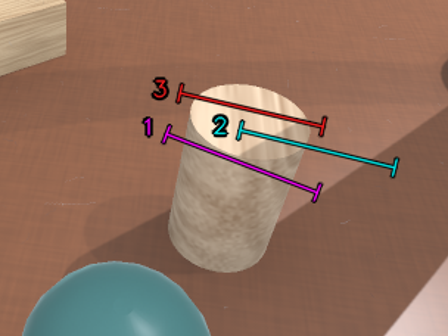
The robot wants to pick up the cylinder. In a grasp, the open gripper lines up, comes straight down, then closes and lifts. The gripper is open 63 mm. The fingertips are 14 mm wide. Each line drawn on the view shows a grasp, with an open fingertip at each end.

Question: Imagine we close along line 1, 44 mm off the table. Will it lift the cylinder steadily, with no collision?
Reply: Yes.
